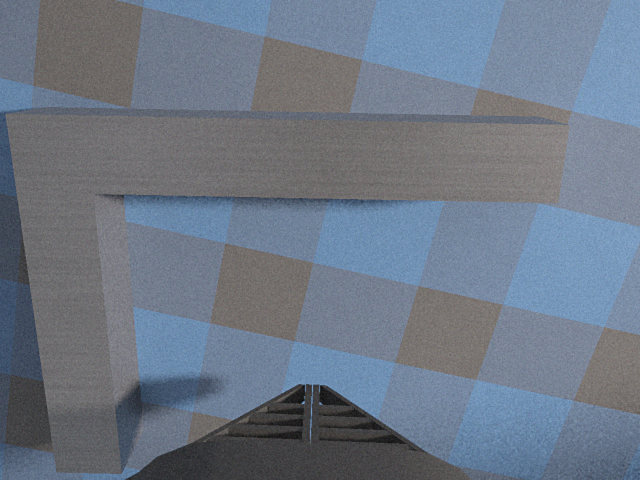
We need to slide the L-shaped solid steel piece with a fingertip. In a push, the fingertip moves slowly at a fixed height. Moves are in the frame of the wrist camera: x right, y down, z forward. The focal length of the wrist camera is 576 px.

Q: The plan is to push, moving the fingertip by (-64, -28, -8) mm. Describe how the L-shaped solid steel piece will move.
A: It slides, and turns clockwise by about 15° (seen from above).
